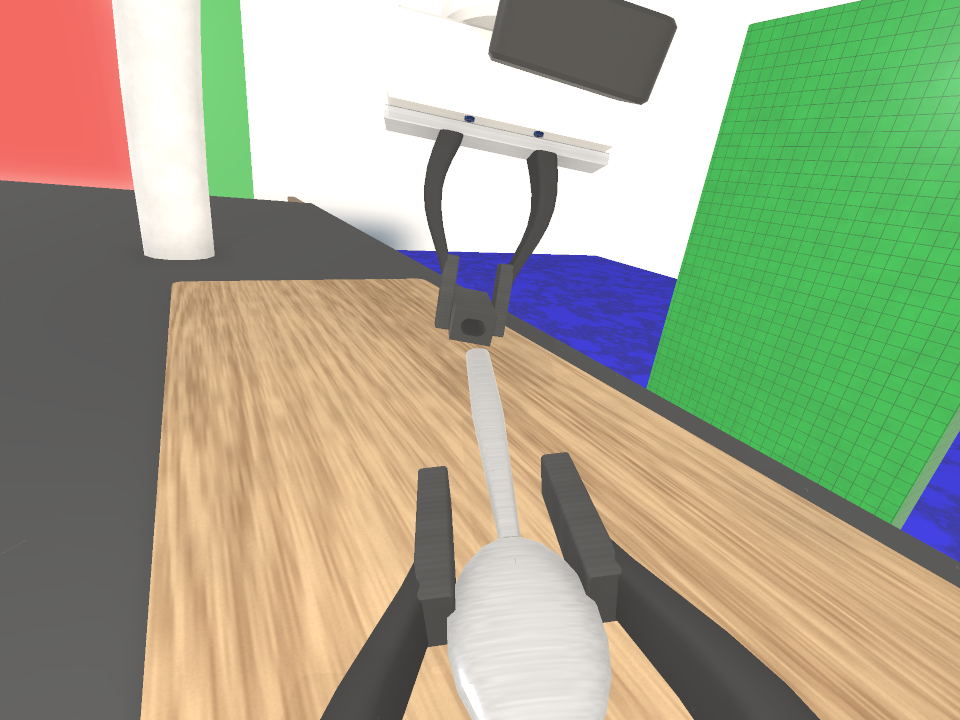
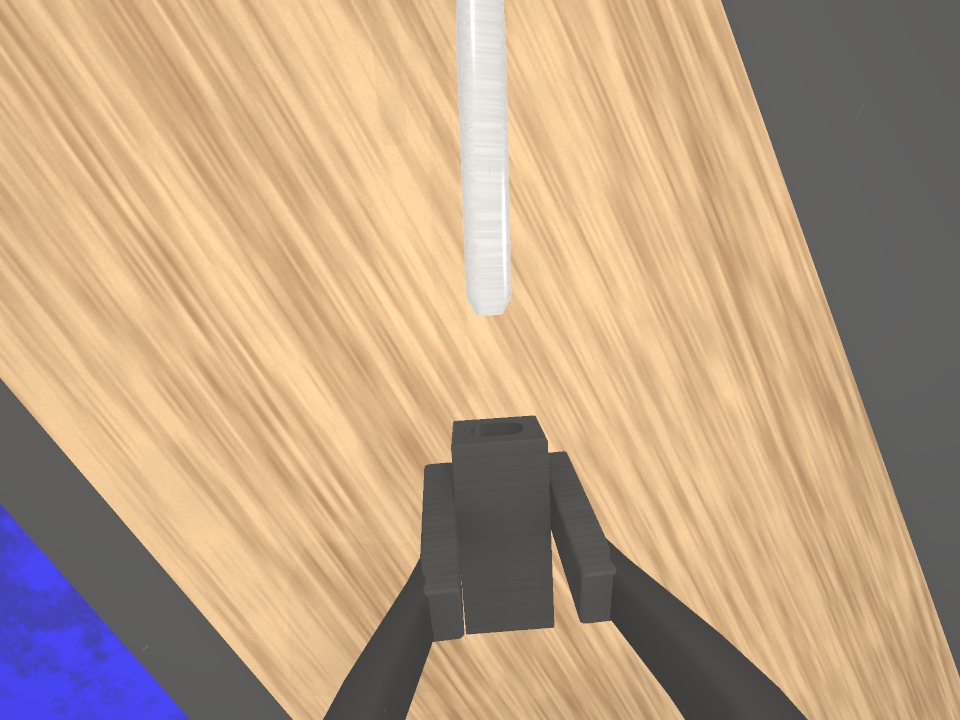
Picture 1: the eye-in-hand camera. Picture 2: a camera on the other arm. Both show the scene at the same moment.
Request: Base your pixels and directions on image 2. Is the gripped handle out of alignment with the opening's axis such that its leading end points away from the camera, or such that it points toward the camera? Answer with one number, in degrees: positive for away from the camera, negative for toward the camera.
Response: 0
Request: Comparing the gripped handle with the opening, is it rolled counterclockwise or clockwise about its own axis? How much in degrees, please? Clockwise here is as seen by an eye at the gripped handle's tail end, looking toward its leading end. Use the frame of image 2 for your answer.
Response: Counterclockwise, 15 degrees
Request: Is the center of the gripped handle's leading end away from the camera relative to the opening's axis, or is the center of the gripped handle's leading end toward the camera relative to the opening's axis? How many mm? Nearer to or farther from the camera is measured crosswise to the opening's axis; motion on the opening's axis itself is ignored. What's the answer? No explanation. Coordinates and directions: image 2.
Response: Away, 2.8 mm
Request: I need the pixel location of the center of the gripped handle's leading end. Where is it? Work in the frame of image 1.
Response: (477, 352)
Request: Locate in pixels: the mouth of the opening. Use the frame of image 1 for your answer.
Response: (473, 327)
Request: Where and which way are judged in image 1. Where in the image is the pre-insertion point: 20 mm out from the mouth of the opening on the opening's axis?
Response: (476, 341)
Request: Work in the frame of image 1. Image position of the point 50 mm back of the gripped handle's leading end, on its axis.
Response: (485, 403)
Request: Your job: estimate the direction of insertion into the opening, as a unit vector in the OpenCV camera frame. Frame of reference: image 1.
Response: [-0.10, -0.38, 0.92]
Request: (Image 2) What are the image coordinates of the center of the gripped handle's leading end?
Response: (489, 314)
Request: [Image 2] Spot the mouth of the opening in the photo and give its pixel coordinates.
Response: (496, 429)
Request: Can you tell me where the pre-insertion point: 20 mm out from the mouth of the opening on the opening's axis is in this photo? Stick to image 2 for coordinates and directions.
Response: (491, 347)
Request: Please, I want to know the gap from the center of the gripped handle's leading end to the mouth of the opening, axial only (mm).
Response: 27.4 mm
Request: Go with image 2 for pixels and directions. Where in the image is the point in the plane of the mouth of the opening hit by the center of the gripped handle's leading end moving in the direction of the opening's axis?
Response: (496, 425)
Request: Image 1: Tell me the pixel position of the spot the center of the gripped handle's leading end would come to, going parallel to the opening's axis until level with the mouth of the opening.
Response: (472, 332)
